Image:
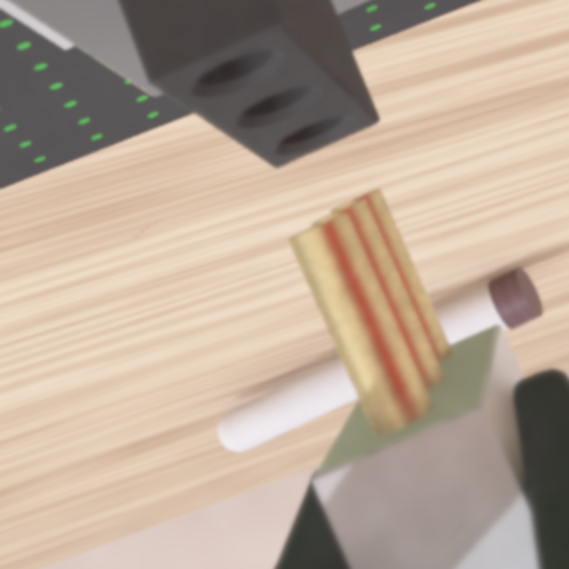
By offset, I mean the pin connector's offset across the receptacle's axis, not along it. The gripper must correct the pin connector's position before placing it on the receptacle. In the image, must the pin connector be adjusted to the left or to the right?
To the left
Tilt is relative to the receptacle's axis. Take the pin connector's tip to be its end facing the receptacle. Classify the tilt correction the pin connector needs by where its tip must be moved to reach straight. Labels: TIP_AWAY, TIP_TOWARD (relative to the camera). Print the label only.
TIP_AWAY
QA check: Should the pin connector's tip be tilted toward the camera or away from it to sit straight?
The tip should be tilted 15° away from the camera.
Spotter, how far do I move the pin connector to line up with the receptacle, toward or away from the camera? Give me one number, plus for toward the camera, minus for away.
-1.0 mm
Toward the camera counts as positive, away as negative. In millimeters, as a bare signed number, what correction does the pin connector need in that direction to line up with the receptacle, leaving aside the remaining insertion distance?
-1.0
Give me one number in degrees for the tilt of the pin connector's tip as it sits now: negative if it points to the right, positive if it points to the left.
+2°
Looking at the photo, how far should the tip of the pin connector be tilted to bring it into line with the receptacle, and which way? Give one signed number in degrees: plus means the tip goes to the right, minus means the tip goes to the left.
2°
